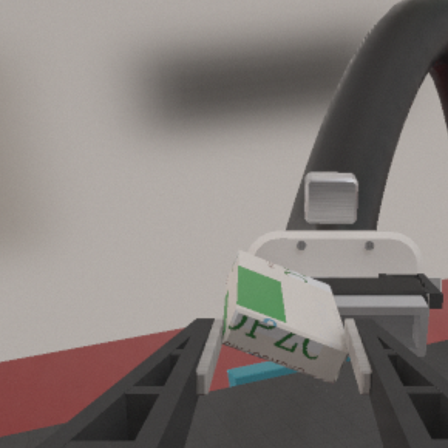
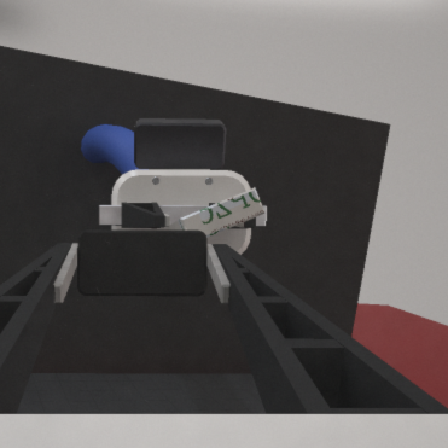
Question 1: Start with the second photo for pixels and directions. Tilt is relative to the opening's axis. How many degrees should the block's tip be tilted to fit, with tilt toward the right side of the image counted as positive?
-3°

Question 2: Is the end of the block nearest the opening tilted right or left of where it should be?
right

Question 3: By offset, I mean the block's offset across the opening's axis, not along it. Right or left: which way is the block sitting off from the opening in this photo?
right

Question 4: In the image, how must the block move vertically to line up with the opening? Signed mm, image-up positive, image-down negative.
-16.0 mm

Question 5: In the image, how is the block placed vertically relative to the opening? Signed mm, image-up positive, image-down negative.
+16.0 mm
